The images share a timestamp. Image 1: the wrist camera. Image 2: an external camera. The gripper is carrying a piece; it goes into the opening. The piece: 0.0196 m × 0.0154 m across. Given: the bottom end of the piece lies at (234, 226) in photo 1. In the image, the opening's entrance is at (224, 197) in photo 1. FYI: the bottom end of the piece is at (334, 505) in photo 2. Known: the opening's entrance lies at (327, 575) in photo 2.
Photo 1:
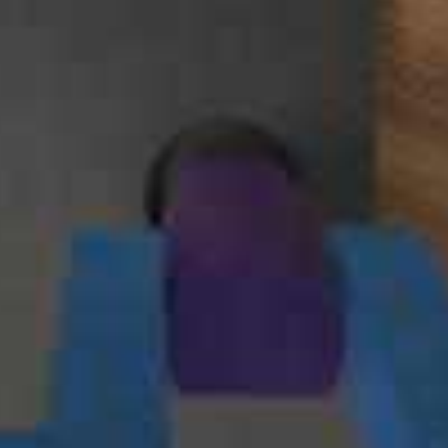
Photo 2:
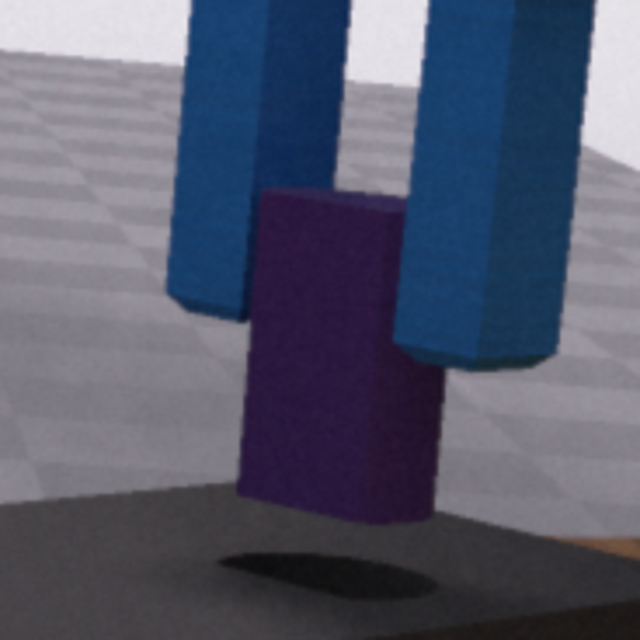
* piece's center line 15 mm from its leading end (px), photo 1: (243, 278)
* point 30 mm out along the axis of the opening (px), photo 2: (357, 273)
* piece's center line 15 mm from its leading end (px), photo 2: (347, 353)
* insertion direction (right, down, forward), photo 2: [-0.10, 0.96, 0.25]
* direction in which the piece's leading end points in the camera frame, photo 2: [-0.09, 0.97, 0.24]
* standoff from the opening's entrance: 7.3 mm
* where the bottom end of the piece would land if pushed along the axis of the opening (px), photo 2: (327, 578)
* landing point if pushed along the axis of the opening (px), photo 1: (230, 205)
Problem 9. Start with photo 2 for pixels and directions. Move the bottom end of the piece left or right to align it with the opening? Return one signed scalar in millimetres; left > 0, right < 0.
0.0
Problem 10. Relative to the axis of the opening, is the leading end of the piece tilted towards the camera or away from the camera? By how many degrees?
1 deg towards
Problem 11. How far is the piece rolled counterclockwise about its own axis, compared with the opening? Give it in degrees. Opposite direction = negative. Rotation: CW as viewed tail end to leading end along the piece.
0
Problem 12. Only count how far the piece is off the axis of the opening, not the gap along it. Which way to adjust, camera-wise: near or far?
Far.
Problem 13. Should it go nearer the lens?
No
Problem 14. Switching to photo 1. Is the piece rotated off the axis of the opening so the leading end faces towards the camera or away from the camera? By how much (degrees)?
0 deg
